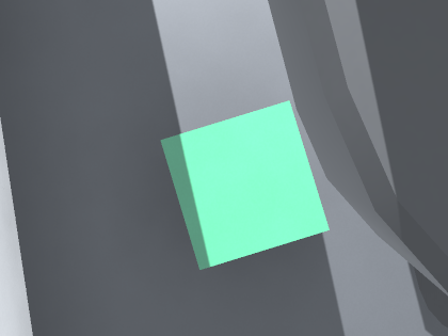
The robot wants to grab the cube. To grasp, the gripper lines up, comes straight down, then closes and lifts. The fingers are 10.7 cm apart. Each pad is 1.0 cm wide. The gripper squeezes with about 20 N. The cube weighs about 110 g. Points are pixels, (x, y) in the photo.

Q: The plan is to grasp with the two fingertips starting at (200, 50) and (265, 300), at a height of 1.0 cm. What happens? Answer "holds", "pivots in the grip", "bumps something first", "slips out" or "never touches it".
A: holds
